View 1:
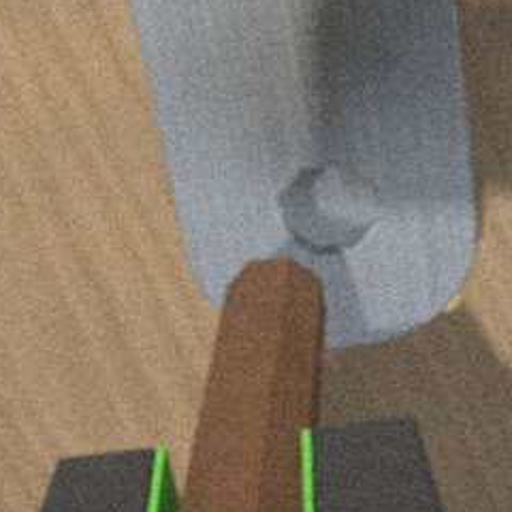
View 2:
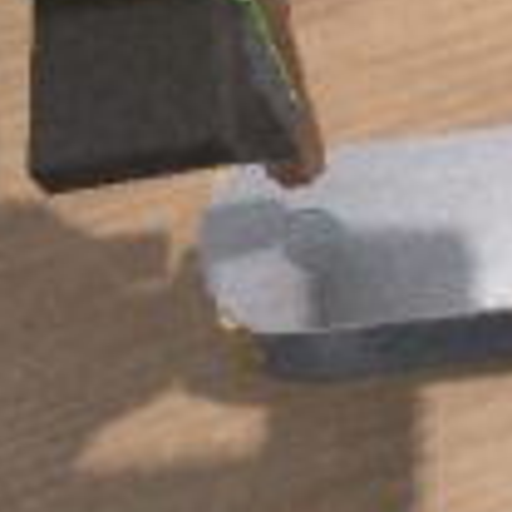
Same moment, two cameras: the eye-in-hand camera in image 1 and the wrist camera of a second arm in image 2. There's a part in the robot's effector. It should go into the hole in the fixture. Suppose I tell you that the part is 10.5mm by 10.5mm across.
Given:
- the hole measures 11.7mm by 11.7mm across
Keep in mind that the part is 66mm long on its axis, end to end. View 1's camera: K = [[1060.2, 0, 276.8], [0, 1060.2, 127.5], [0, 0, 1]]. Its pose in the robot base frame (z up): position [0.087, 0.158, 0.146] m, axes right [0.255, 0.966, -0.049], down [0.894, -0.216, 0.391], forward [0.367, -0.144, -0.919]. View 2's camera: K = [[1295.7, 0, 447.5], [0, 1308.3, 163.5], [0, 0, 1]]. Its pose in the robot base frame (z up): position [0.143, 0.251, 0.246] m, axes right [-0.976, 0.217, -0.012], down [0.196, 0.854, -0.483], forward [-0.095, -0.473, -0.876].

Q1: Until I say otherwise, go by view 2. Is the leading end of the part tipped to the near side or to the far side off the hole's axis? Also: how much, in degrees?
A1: near side, 2.6°
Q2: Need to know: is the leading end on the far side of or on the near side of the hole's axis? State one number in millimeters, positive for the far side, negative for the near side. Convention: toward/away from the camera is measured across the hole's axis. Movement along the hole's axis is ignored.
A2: 5.8
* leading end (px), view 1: [276, 298]
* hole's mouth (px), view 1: [329, 210]
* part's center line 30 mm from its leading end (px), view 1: [248, 502]
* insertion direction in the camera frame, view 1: [0.05, -0.39, 0.92]
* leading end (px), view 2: [296, 161]
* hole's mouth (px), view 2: [310, 238]
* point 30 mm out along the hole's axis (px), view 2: [291, 159]
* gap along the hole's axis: 19.1 mm
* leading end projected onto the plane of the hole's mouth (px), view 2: [307, 210]
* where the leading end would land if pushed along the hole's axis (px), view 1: [284, 217]
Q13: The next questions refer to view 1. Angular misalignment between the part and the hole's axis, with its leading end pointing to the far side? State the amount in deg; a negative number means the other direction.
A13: -3.1
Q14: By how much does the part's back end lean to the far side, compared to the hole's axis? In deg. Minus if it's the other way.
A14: 3.1
